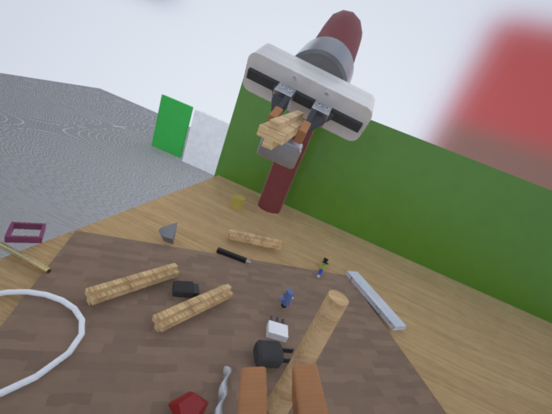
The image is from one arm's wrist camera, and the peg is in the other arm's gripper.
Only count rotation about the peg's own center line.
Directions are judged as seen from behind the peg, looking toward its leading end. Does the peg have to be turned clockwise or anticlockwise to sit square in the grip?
anticlockwise
